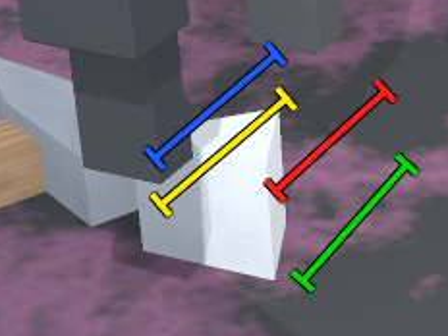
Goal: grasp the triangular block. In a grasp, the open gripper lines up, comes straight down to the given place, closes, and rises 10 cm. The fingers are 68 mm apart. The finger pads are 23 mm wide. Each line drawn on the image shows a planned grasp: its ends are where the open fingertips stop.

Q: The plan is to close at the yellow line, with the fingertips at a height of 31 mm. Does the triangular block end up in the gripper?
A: Yes.
